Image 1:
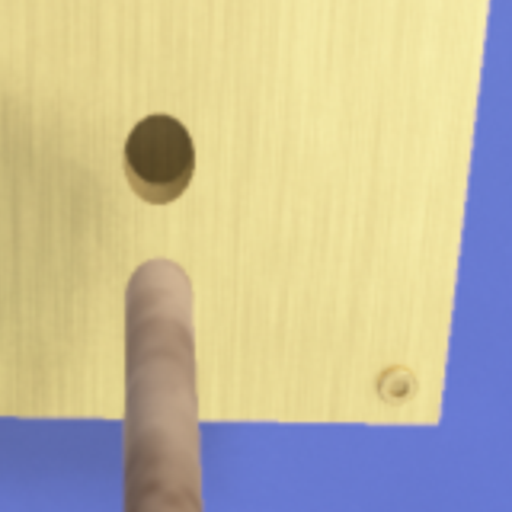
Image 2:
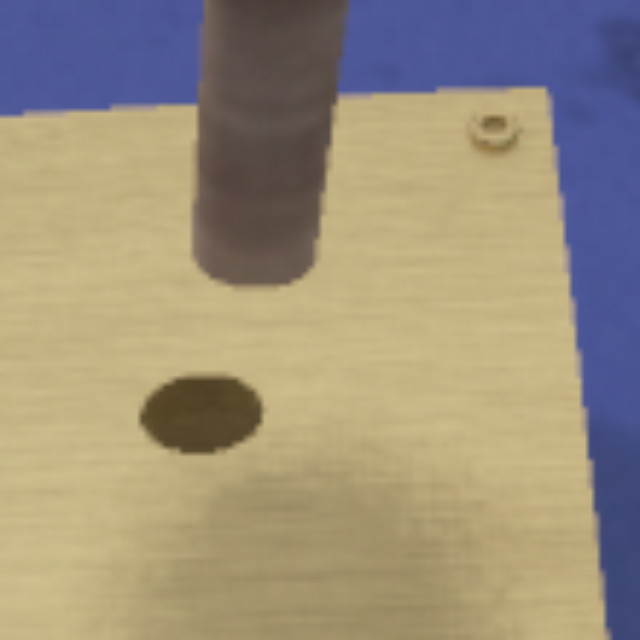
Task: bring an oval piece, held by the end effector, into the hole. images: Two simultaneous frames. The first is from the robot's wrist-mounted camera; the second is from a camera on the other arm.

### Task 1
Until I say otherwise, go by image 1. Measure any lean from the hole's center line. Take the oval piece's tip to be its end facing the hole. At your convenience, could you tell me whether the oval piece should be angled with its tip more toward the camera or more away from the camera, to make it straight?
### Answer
Away

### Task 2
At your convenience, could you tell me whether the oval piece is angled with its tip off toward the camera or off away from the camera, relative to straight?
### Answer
Toward

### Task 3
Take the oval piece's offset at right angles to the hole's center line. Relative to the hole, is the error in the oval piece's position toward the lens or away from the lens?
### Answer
Away from the lens

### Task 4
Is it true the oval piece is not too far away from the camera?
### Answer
No
